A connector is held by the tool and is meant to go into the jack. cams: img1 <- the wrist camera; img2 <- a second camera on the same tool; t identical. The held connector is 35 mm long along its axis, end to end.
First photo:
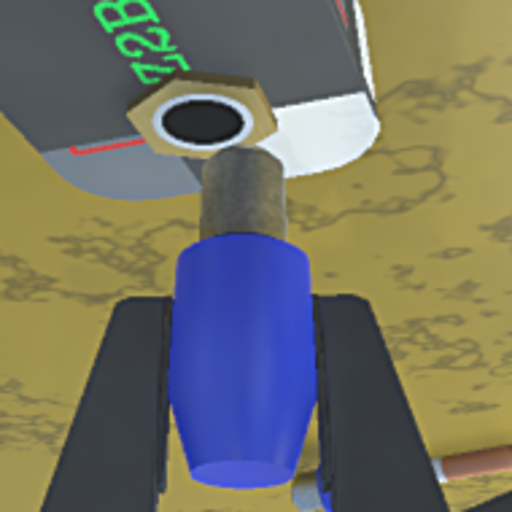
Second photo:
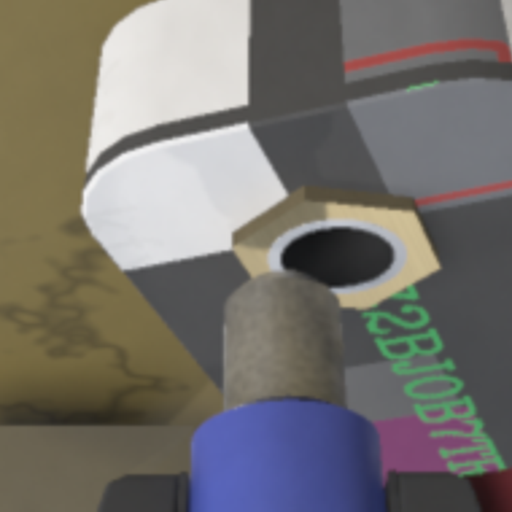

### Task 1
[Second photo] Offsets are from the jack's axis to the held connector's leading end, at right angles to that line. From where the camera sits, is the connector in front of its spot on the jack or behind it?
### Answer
in front
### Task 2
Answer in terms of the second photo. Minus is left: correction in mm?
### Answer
5.5 mm
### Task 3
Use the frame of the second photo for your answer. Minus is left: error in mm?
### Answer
-5.5 mm
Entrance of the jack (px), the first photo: (202, 122)
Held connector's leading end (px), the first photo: (243, 158)
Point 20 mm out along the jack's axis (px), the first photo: (197, 273)
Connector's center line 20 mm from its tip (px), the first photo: (242, 318)
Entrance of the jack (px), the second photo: (337, 257)
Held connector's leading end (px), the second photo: (282, 291)
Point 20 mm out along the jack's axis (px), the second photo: (348, 469)
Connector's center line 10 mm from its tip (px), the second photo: (284, 396)
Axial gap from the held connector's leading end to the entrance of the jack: 0.0044 m
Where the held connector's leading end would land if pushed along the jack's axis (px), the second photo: (281, 249)
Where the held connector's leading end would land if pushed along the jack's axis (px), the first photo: (243, 129)
